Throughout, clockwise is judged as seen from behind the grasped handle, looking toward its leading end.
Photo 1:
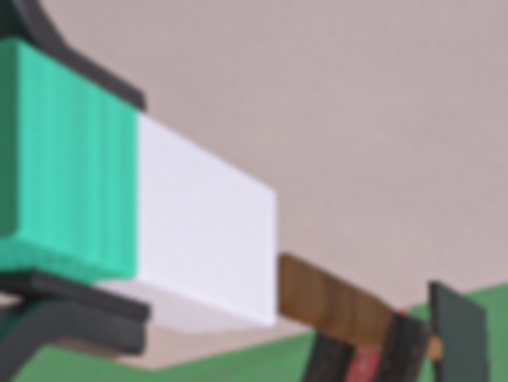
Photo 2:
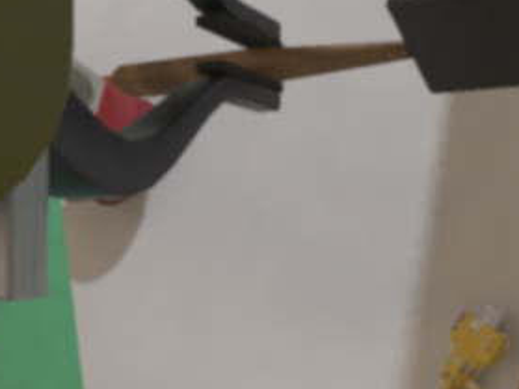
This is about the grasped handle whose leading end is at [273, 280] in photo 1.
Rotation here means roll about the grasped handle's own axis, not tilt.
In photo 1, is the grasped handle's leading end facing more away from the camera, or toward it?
toward

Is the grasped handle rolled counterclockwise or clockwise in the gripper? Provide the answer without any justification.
clockwise
